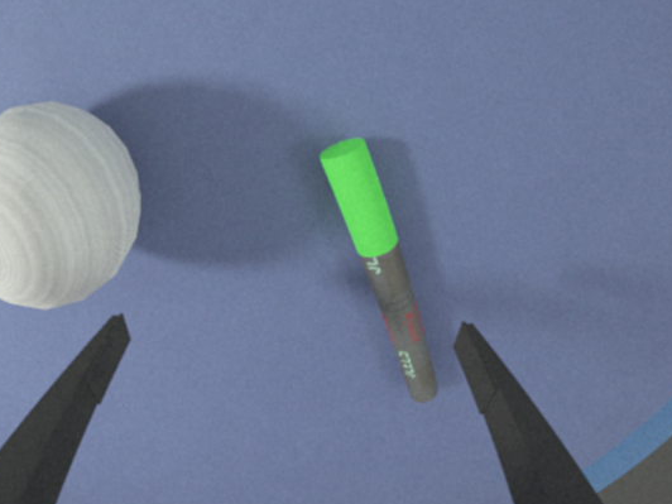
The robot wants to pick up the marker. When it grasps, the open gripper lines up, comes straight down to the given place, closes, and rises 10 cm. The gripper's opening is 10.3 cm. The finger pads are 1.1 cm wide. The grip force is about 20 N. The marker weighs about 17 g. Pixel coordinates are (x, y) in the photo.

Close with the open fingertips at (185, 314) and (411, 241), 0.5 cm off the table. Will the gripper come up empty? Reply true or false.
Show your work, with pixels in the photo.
Way in: clear.
The fingers overlap it by 1.1 cm from their tips.
Width at the pads: 1.9 cm
Once gripped, the pads press on it head-on.
Weight: about 17 g
Center of mass: (396, 299), 2.3 cm horizontally from the middle of where it's gripped
The pads can hold that.
Answer: false
